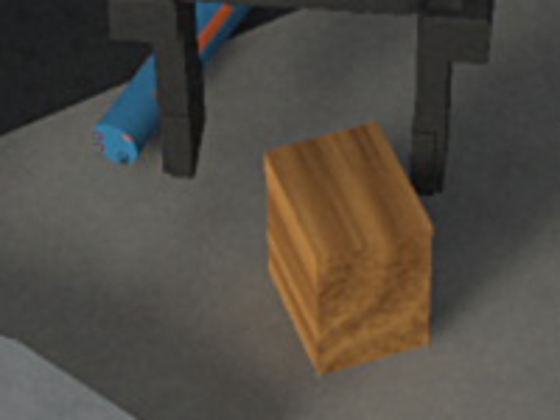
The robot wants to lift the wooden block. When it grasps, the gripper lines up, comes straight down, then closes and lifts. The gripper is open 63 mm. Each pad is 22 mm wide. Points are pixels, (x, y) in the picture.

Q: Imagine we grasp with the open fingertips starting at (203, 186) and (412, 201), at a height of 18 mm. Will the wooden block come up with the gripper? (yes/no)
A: no
